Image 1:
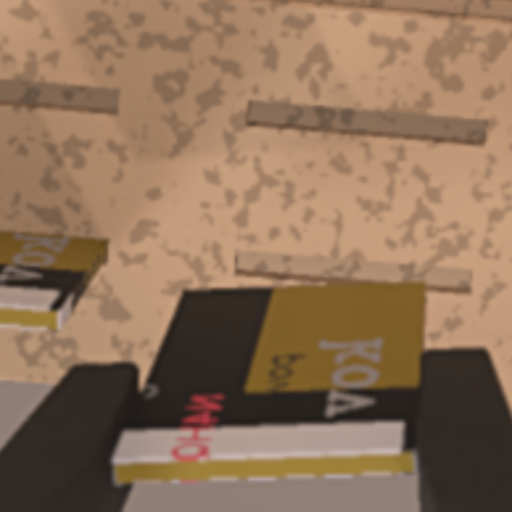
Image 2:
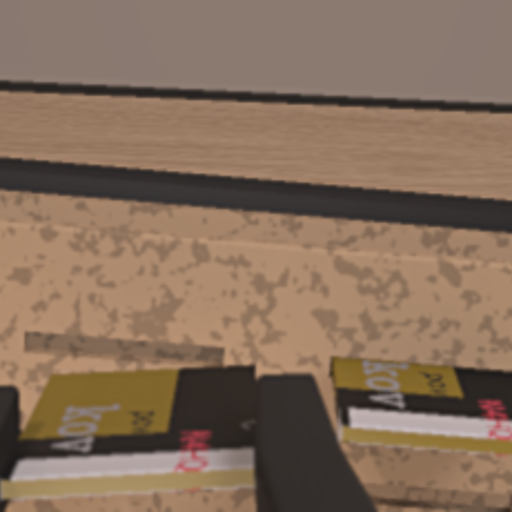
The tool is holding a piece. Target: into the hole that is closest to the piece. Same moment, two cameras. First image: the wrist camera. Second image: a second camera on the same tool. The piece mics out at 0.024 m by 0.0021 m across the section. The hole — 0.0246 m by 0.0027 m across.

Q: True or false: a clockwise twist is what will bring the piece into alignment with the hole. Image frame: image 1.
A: True

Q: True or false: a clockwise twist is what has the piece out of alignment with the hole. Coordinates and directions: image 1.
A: False

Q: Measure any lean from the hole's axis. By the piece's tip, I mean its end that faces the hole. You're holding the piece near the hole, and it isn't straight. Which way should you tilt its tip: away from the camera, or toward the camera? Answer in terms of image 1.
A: away

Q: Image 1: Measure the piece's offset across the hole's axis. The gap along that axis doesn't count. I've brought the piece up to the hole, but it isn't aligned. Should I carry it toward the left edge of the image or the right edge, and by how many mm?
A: The right edge, 4.3 mm

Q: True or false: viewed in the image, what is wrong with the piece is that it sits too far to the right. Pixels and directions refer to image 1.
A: False

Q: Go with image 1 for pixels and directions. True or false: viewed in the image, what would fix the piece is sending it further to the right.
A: True
